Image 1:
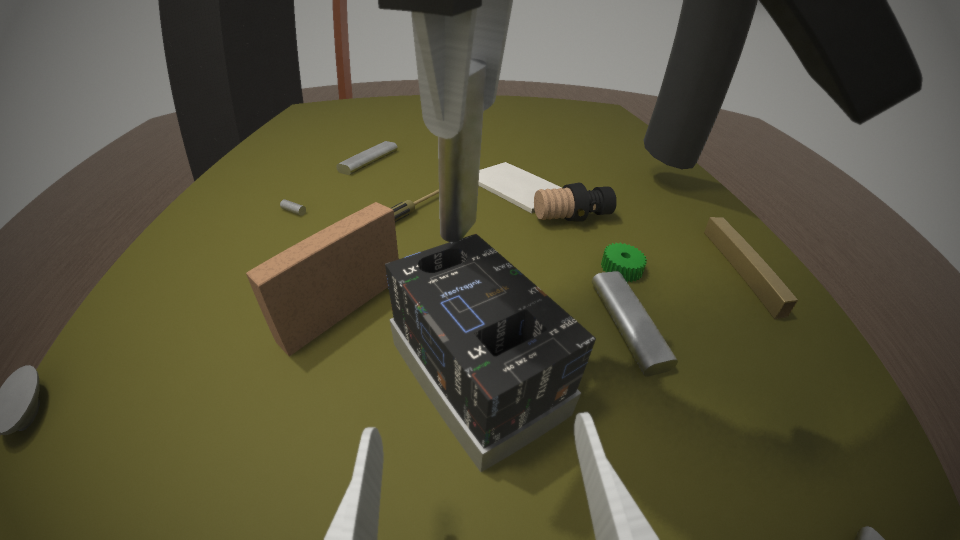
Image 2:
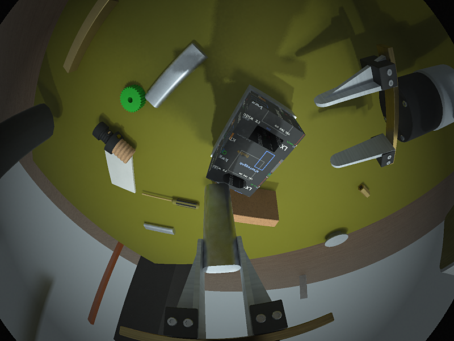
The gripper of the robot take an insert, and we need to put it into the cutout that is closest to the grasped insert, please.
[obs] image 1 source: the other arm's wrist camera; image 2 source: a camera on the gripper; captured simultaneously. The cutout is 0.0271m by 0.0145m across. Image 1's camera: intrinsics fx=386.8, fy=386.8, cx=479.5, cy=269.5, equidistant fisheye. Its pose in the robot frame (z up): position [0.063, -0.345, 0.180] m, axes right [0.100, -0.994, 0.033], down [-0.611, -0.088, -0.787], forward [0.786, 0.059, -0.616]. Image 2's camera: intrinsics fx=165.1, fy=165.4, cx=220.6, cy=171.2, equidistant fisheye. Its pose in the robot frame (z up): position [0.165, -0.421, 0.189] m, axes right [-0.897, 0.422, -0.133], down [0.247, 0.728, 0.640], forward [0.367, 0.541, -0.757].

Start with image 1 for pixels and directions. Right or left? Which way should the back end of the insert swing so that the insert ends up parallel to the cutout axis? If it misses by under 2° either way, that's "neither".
neither

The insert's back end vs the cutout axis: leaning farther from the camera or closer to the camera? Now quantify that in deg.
13° closer

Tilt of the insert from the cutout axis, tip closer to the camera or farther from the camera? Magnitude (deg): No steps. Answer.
13° farther

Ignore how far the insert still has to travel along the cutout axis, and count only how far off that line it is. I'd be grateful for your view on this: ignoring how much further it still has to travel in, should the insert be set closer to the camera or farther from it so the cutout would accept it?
closer

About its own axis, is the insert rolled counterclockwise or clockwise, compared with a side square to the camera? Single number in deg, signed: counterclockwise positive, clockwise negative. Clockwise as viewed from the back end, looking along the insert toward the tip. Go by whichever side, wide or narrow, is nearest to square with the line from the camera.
-30

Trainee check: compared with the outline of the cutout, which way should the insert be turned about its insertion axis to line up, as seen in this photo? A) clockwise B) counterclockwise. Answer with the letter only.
A

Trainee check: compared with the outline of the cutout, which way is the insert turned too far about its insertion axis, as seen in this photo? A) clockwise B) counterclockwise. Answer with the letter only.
B

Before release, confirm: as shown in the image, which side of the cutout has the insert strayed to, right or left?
Right

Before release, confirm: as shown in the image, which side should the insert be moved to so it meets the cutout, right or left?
Left

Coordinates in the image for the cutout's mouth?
(443, 260)

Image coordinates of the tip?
(458, 225)

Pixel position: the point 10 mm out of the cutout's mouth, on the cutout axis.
(442, 243)

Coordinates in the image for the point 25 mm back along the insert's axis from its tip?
(459, 189)

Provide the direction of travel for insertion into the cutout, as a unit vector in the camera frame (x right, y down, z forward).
[-0.03, 0.79, 0.62]

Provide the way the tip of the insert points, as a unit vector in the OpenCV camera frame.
[-0.05, 0.63, 0.78]

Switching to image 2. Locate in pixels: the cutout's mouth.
(234, 181)

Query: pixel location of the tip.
(216, 188)

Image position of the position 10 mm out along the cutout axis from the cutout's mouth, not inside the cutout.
(233, 187)

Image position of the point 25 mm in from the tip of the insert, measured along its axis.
(217, 205)

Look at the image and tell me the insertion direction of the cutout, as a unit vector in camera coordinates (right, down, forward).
[0.13, -0.64, 0.76]

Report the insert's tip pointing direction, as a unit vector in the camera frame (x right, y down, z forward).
[-0.05, -0.54, 0.84]

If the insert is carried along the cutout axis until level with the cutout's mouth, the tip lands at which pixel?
(218, 180)

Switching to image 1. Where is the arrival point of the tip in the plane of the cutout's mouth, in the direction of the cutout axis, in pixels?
(458, 243)

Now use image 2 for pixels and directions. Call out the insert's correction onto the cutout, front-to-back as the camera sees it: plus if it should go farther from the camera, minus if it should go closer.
-3.3 mm

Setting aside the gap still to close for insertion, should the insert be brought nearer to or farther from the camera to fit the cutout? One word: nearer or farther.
nearer
